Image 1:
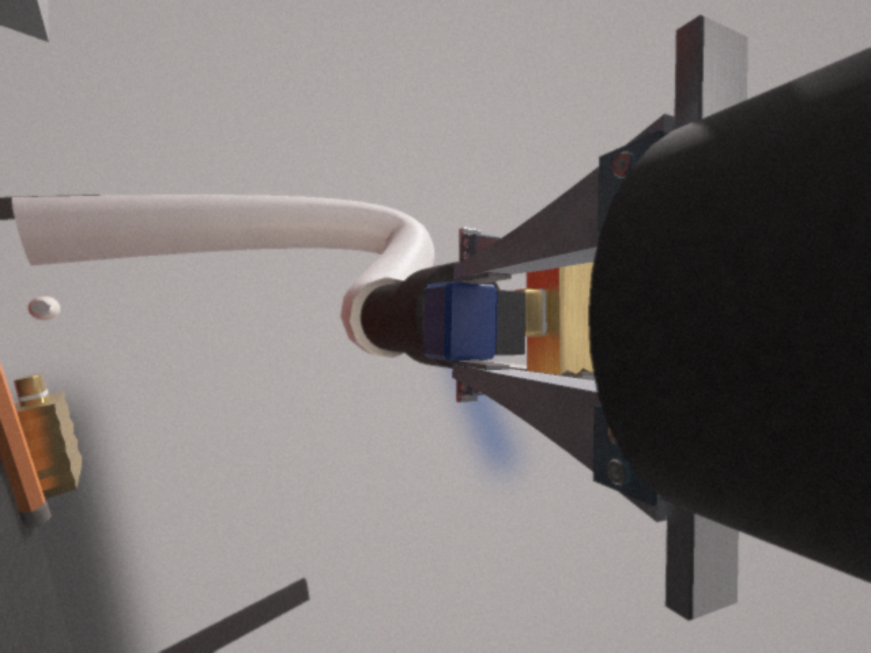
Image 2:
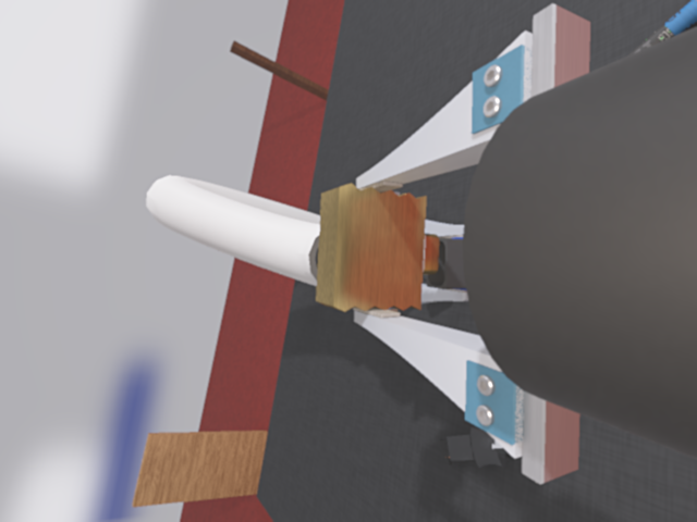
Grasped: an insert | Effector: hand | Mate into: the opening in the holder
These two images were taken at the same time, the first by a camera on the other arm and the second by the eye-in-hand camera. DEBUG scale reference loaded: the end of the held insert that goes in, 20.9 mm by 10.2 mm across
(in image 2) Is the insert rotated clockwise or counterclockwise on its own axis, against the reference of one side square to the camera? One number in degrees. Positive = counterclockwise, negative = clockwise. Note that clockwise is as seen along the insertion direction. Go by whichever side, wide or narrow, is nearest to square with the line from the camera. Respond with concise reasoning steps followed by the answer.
Across its tip, its midline runs from [431, 273] to [433, 235]
Square to the camera, that would run from [430, 273] to [433, 235]
So it's rolled about 2° counterclockwise
=> 2
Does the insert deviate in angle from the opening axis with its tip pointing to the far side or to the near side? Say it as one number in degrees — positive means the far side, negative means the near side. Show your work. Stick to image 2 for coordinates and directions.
If it were straight, the insert would be seen about 50° from end-on
It's seen about 50° from end-on
Its rear end leans 50 - 50 = 0°
=> 0
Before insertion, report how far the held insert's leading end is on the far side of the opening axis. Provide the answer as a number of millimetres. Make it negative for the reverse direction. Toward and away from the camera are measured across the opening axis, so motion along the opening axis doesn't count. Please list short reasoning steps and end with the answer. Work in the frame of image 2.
Tip at [432, 254], opening at [436, 263]
Gap along the axis ≈ 4.5 mm
Pushed straight in, it lands at [439, 254]
Its miss has a component of 2.5 px to the near side
Scale that way ≈ 1.28 px/mm
Offset = 2.5 / 1.28 = 2.0 mm
=> -2.0
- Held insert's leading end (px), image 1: [518, 312]
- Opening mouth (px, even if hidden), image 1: [513, 323]
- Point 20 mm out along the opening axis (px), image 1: [547, 324]
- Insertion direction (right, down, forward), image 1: [-0.85, -0.02, -0.53]
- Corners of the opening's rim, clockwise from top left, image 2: [428, 241], [445, 240], [444, 286], [428, 284]
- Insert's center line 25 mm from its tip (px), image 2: [392, 251]
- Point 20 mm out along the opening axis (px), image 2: [405, 263]
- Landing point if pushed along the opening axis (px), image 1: [510, 312]
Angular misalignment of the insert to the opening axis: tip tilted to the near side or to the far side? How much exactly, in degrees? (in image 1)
0°
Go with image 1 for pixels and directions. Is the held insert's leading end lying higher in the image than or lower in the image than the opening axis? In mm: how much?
4.6 mm higher
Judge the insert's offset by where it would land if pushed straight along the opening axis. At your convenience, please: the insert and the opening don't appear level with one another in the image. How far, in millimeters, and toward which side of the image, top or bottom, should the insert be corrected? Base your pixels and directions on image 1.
Toward the bottom, 4.6 mm
